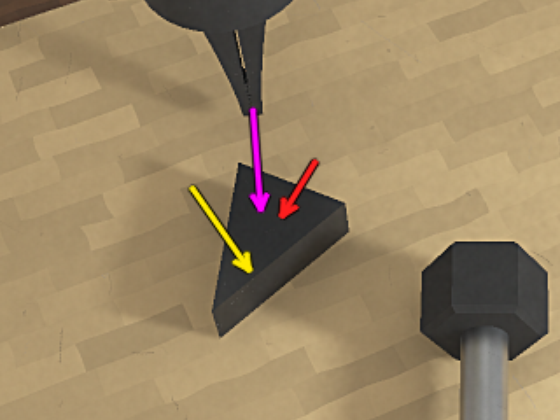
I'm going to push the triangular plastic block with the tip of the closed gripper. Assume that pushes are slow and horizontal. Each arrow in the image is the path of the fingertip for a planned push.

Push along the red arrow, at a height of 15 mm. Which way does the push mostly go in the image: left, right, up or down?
down

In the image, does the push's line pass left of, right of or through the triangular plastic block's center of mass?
Through it

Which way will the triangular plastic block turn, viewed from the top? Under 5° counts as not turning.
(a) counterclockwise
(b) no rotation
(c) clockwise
b
